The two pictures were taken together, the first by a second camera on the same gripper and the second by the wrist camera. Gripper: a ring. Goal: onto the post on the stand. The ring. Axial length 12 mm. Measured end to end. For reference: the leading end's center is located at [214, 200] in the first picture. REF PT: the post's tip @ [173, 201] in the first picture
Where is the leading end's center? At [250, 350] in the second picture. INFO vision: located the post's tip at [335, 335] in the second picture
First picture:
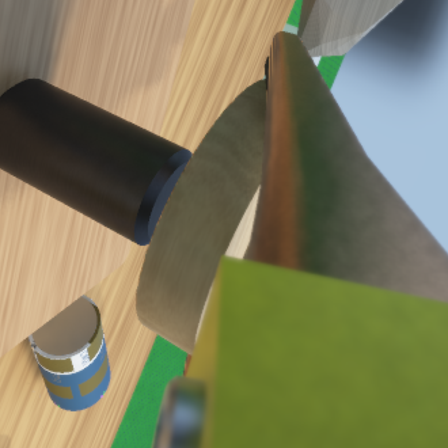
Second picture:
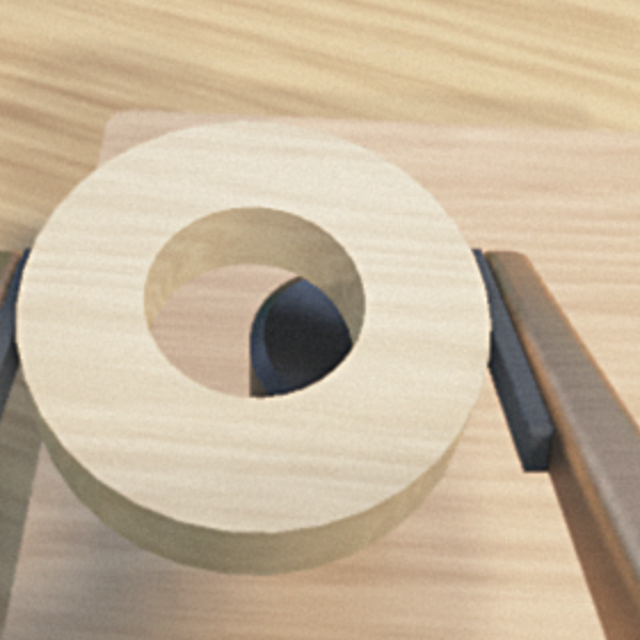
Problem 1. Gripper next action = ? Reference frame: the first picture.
Move the ring 4.0 mm down in the image and 13.9 mm away from the camera. Then slide it straight on.
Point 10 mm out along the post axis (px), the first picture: [212, 221]
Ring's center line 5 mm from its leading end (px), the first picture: [237, 212]
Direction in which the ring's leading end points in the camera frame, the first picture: [-0.87, -0.40, 0.29]
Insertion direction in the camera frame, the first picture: [-0.87, -0.37, 0.32]
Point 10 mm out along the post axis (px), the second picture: [339, 294]
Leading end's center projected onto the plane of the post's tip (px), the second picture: [251, 399]
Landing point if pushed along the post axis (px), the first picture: [160, 173]
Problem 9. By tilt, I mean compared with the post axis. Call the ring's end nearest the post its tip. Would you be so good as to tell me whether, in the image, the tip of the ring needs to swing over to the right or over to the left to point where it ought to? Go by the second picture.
It needs to swing 2° over to the right.
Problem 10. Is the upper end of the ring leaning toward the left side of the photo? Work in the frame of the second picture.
No
